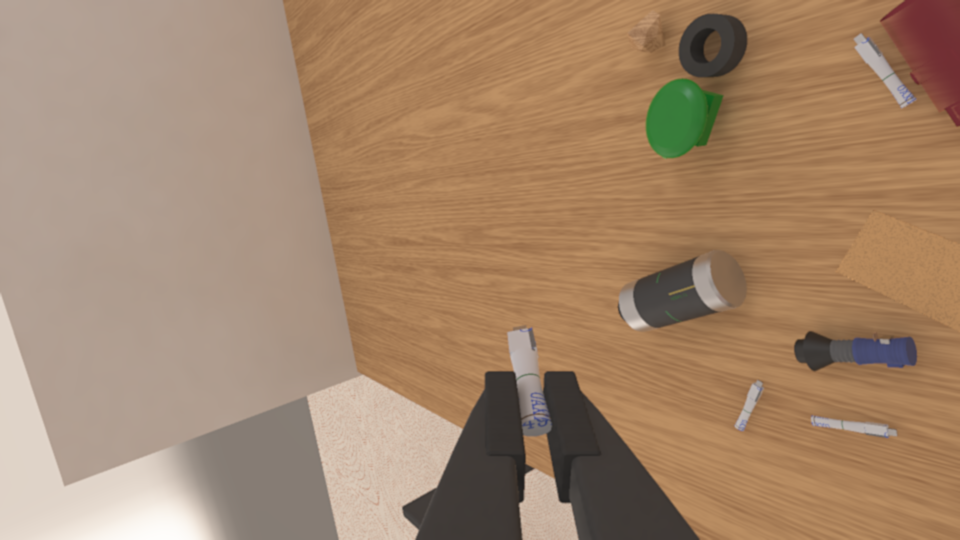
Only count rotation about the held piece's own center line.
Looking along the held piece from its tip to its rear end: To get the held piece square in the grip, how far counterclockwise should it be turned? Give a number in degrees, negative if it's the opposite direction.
11.7
